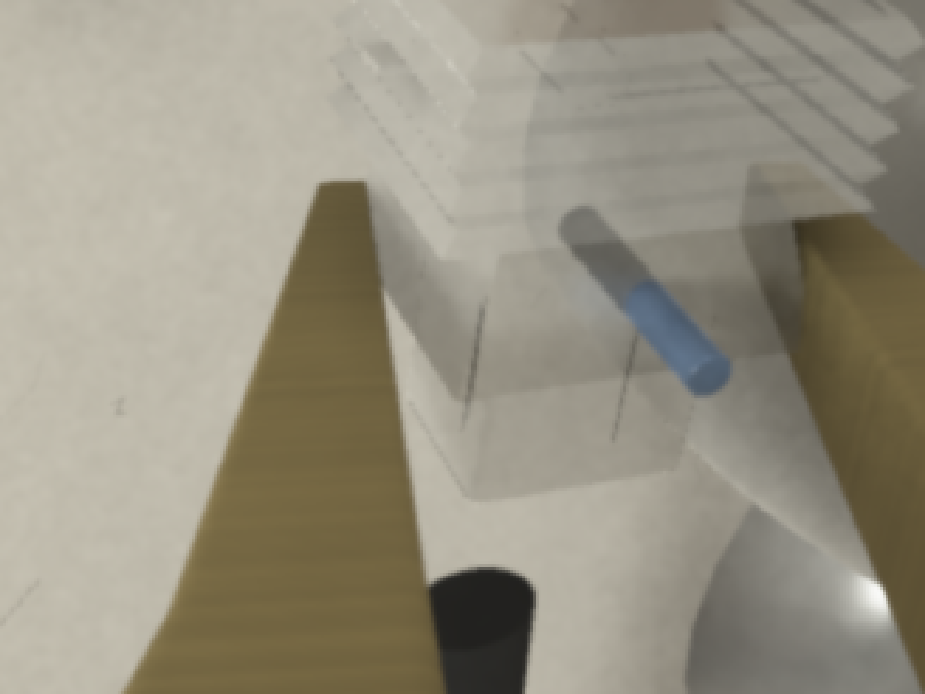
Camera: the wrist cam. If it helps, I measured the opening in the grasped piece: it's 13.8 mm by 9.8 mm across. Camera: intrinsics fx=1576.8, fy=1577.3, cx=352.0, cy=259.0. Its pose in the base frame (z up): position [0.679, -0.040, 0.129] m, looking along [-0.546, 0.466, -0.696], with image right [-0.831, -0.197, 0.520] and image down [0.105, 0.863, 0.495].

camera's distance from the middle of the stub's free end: 14.4 cm

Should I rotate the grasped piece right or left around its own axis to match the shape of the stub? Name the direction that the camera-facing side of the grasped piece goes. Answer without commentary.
right

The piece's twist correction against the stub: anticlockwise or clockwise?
The twist correction is anticlockwise.

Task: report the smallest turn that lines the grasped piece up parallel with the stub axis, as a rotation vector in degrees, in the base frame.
[0, 0, 4]

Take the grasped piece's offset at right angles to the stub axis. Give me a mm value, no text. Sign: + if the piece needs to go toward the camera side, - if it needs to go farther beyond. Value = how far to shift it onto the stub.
5

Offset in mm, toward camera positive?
-5 mm
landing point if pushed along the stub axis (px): x=522, y=573

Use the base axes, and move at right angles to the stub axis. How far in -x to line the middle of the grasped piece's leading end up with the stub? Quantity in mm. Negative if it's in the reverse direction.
-6
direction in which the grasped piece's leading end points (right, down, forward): [-0.08, 0.84, 0.53]
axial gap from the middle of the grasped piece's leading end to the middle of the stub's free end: 17 mm

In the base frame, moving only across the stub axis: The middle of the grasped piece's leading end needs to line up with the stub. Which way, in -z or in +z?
+z
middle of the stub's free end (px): x=471, y=607

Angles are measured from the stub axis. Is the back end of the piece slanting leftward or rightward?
It slants rightward.

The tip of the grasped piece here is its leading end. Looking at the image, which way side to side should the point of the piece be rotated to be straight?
Right

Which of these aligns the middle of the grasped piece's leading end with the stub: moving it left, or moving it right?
left

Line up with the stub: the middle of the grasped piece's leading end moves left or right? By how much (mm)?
left, 4 mm
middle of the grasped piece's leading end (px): x=539, y=431

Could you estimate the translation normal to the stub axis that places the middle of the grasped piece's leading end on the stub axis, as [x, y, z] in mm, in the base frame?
[6.2, 1.3, 1.1]

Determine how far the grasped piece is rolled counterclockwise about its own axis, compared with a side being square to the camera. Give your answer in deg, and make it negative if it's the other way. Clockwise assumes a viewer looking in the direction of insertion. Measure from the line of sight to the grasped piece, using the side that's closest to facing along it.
31
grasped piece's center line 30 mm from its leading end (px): x=598, y=116

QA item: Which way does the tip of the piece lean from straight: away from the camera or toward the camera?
The tip leans 3° toward the camera.
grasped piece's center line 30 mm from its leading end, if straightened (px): x=576, y=122

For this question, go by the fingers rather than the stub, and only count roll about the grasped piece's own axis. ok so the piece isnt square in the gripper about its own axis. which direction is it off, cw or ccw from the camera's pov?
ccw

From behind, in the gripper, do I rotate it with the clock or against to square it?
with
